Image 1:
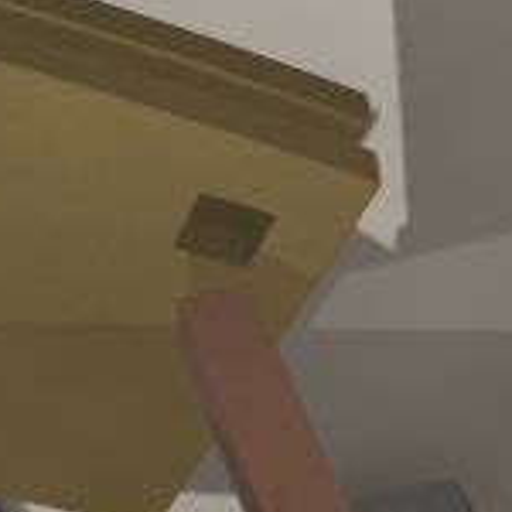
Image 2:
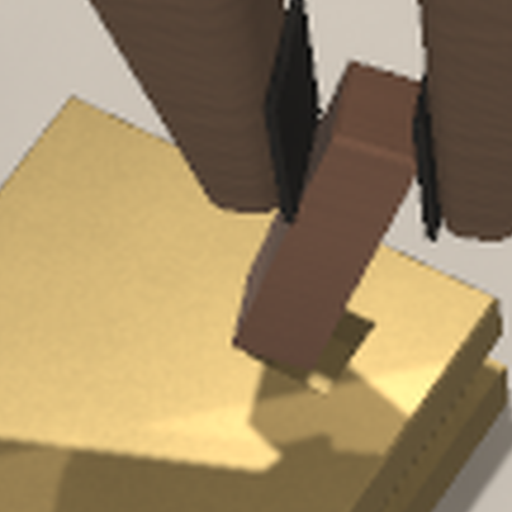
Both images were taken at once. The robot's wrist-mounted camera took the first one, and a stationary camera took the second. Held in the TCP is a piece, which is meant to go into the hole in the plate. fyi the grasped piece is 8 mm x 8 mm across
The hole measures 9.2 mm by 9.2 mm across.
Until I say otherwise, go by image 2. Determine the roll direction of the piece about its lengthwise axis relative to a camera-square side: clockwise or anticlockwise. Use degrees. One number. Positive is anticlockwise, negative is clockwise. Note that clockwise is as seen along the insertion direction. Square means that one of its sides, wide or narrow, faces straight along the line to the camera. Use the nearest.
13

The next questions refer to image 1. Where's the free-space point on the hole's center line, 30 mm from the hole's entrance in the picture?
(222, 441)

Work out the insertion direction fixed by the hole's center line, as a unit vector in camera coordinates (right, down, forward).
[-0.01, -0.76, 0.65]

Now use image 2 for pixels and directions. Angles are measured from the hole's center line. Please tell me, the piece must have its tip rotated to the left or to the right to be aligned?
To the right.

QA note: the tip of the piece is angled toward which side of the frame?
Left

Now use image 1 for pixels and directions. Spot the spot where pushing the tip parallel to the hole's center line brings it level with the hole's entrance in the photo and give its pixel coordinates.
(211, 258)

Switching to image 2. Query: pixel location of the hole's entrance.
(310, 339)

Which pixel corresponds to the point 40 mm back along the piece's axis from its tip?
(373, 137)

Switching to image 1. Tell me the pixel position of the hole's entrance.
(224, 232)

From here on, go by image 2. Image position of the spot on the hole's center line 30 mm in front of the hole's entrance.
(278, 155)

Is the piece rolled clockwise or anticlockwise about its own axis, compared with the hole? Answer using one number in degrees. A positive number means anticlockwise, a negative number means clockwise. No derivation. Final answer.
21

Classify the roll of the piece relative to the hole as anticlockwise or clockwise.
Anticlockwise

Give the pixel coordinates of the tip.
(279, 323)

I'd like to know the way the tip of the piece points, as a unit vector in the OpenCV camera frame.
[-0.24, 0.25, 0.94]

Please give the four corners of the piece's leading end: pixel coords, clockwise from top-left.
(251, 280), (321, 301), (306, 366), (236, 345)

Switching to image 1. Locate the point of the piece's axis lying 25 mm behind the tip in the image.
(290, 499)

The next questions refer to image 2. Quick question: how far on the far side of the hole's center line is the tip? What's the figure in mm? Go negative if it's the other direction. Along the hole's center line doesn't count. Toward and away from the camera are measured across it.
-3.4

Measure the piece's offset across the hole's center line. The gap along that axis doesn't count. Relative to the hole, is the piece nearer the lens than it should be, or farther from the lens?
Nearer

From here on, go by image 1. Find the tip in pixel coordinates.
(210, 311)

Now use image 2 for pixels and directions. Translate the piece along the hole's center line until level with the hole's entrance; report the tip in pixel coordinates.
(288, 372)

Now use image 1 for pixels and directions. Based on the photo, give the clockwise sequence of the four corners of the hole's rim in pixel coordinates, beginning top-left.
(201, 192), (276, 216), (245, 270), (172, 249)

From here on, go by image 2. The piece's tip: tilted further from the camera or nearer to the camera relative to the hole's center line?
Further

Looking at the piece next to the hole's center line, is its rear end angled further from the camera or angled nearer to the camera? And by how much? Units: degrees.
Nearer, 13 deg

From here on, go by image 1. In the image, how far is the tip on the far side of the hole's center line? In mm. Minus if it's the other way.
4.1

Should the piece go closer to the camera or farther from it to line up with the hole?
Closer
